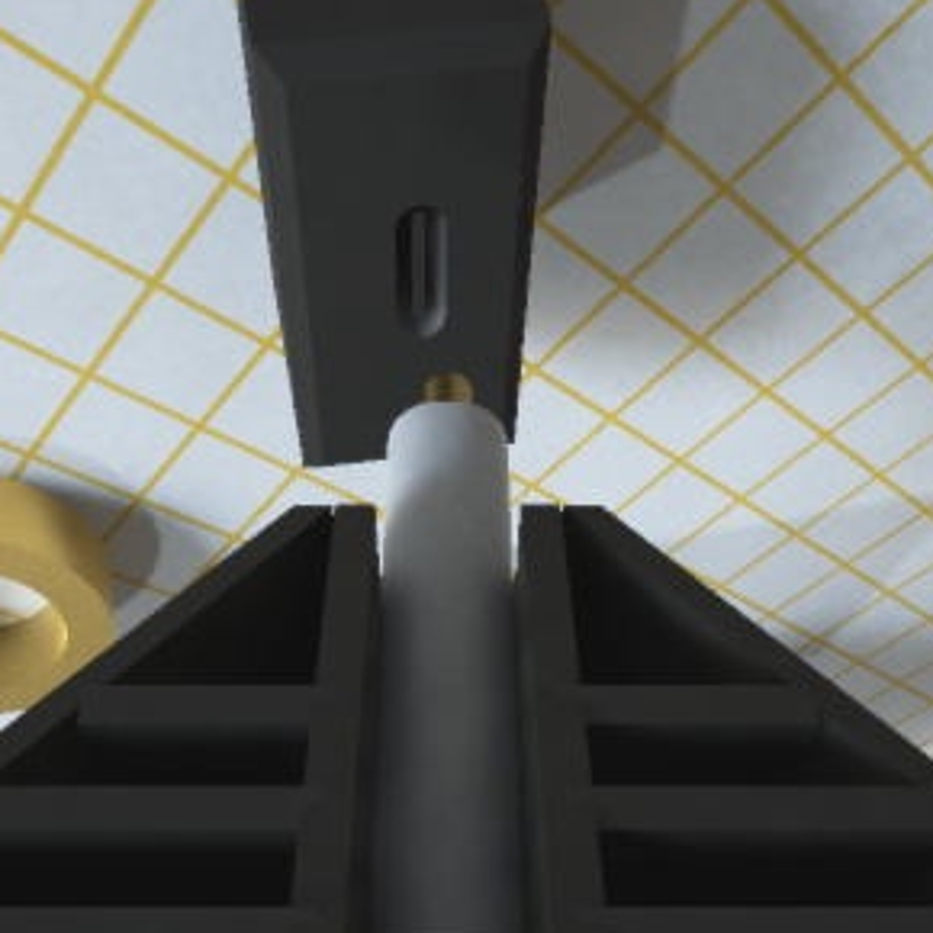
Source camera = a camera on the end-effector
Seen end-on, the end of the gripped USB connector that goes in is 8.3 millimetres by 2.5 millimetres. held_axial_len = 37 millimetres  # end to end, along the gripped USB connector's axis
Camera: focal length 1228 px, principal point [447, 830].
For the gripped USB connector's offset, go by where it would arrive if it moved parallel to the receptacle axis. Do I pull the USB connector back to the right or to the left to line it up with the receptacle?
right
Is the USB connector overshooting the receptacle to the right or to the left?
left
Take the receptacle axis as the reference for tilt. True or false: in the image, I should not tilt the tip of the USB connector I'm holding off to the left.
False
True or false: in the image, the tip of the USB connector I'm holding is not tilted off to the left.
True
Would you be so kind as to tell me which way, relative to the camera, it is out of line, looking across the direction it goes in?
Away from the camera
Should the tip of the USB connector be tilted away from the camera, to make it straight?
No
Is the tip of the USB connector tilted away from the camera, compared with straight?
Yes
